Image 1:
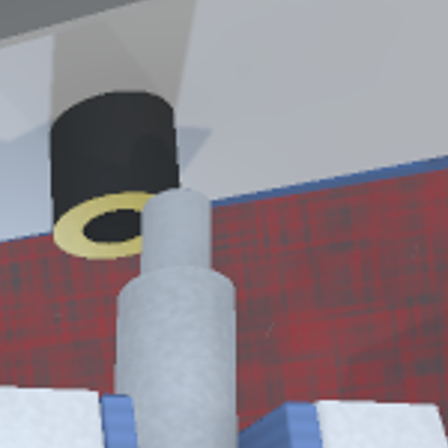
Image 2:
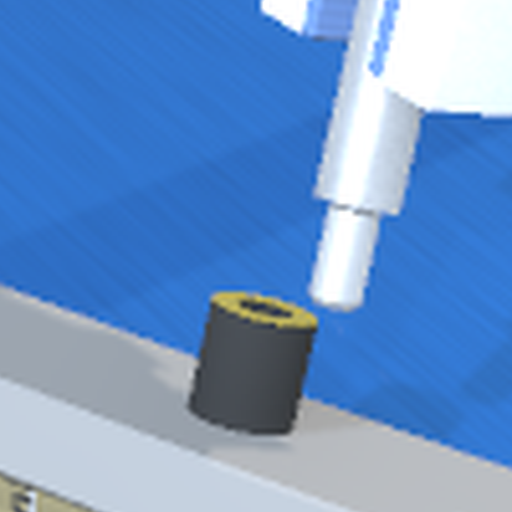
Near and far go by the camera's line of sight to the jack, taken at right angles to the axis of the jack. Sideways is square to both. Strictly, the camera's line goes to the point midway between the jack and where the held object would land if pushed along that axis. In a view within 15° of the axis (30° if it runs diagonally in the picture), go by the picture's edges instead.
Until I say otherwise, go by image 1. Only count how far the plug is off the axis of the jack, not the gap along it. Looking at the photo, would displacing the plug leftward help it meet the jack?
Yes

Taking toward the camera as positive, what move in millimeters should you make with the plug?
-5 mm

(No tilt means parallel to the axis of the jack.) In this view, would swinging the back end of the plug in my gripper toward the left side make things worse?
Yes

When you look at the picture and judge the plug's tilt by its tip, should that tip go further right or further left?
The tip should go further left.

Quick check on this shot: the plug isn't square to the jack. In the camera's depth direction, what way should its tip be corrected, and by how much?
Toward the camera, 6°

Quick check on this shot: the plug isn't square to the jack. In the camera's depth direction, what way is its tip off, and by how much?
Away from the camera, 6°
